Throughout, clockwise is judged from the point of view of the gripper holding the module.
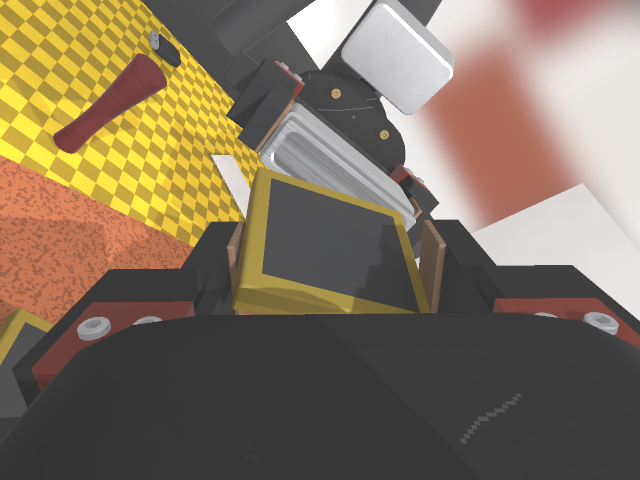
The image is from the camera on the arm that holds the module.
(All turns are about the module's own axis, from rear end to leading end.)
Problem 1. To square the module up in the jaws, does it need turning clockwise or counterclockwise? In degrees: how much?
23 degrees counterclockwise
